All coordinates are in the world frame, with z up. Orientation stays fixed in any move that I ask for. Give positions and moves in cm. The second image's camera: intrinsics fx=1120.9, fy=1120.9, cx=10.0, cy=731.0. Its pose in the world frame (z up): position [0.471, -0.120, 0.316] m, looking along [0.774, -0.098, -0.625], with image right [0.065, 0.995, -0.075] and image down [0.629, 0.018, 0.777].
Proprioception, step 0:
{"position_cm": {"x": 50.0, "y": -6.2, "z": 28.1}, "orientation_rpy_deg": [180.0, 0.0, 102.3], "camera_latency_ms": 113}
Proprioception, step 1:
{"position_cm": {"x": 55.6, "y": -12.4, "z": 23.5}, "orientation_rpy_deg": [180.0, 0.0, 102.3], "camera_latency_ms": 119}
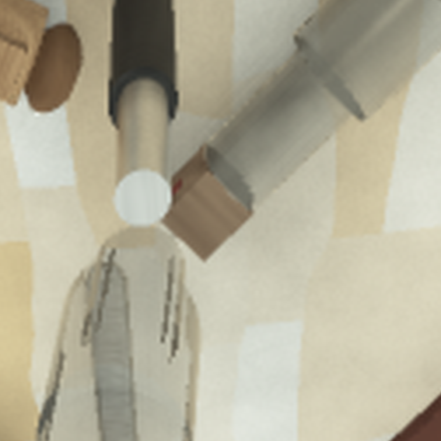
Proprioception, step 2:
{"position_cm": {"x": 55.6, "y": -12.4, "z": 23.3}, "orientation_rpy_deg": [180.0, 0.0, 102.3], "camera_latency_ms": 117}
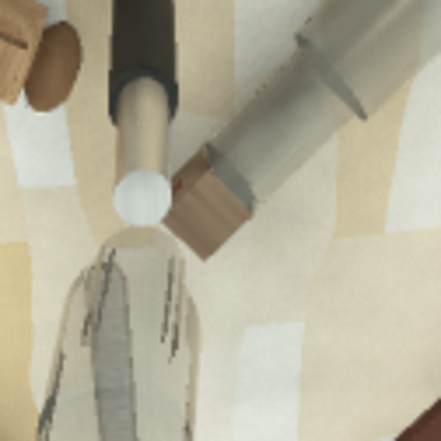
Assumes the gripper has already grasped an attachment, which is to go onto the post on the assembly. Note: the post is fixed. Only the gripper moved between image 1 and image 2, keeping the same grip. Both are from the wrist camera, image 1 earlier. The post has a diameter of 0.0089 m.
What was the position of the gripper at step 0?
{"x": 50.0, "y": -6.2, "z": 28.1}
